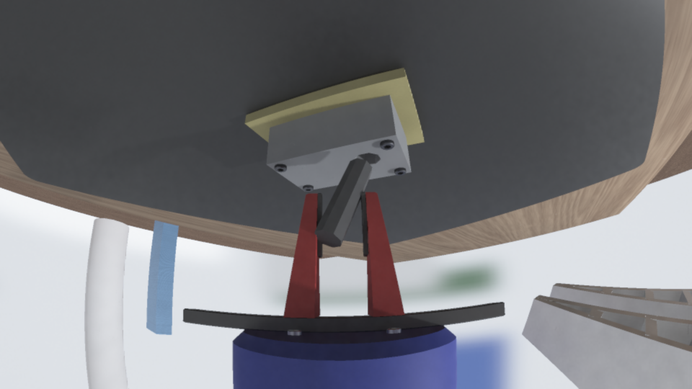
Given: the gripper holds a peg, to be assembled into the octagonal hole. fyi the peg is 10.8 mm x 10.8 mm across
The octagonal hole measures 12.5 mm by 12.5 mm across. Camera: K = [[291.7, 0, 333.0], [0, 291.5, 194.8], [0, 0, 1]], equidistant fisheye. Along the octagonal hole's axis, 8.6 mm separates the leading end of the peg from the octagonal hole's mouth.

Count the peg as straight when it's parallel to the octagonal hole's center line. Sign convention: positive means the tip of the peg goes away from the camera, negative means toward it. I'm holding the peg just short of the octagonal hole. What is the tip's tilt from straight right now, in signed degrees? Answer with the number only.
21
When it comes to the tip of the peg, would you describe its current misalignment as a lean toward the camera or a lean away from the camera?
Away
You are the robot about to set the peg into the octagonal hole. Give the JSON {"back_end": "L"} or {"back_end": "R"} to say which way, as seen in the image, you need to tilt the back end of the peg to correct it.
{"back_end": "R"}
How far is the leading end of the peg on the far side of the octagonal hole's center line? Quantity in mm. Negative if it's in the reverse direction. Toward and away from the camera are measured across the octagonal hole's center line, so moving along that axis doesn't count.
-9
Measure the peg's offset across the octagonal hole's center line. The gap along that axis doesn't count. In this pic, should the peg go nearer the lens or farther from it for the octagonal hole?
Farther
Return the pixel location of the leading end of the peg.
(360, 167)
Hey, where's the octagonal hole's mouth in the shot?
(367, 159)
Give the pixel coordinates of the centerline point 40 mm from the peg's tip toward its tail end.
(329, 236)
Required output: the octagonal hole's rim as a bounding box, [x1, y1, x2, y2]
[354, 153, 380, 165]
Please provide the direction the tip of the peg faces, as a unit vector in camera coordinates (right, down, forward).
[0.36, -0.72, 0.59]
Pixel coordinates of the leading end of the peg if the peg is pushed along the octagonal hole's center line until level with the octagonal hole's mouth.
(359, 151)
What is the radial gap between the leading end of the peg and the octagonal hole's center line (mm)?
10 mm
